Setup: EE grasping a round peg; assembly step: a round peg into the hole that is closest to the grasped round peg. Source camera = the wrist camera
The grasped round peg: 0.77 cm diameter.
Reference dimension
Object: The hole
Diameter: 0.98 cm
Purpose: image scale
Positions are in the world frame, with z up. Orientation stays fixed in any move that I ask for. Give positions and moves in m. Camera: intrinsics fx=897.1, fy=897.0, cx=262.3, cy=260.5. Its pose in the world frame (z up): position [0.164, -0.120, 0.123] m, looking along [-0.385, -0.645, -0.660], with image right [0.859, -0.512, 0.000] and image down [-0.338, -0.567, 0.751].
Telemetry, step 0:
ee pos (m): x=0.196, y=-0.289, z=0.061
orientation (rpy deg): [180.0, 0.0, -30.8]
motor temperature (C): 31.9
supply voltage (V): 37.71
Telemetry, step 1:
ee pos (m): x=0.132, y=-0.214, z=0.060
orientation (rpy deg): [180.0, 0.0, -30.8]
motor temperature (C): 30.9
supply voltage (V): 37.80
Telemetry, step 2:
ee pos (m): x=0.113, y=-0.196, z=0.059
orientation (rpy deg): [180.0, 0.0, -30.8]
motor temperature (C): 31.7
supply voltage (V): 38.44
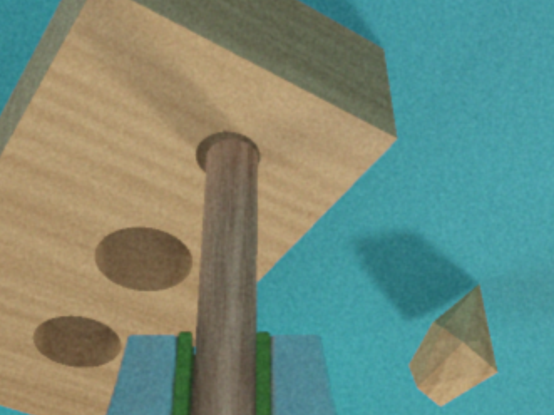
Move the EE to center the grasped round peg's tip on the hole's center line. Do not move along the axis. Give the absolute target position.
x=0.112, y=-0.196, z=0.059
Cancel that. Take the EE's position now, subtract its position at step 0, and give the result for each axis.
x=-0.083, y=0.093, z=-0.002
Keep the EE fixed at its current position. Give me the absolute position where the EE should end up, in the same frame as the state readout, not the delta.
x=0.113, y=-0.196, z=0.059
